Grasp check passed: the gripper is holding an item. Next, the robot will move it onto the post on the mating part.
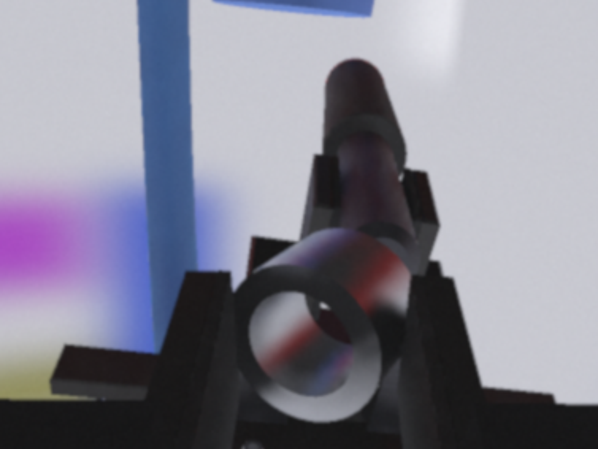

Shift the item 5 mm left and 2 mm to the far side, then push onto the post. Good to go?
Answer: No. That move goes the wrong way. Tilt the item's tail end 24.5° right and 6.7° to the far side, pivoting on its leading end. Shift the item 5 mm right and 2 mm to the far side. Then push it straight on.
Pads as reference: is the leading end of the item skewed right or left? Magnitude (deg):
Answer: Right, 25.5°
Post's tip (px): [380, 264]
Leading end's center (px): [348, 300]
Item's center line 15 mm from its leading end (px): [300, 346]
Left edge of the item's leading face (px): [283, 295]
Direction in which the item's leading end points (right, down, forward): [0.37, -0.38, 0.85]
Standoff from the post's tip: 15 mm
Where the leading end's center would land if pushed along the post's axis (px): [347, 257]
